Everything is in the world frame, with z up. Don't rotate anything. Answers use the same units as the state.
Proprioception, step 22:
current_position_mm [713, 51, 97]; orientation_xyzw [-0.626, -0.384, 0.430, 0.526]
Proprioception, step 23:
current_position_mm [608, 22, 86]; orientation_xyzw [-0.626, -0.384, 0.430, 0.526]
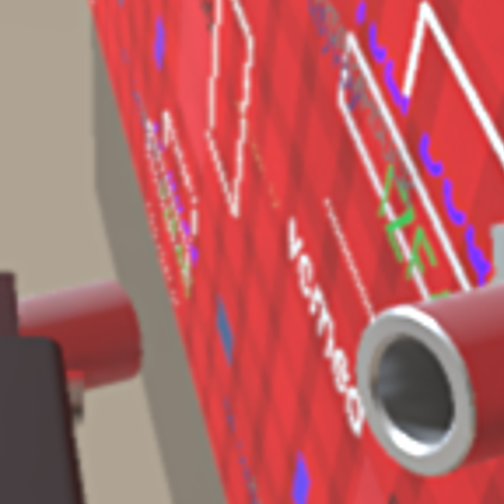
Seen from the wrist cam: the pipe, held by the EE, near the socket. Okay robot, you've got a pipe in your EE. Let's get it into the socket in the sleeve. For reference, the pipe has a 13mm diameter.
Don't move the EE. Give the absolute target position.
[608, 22, 86]
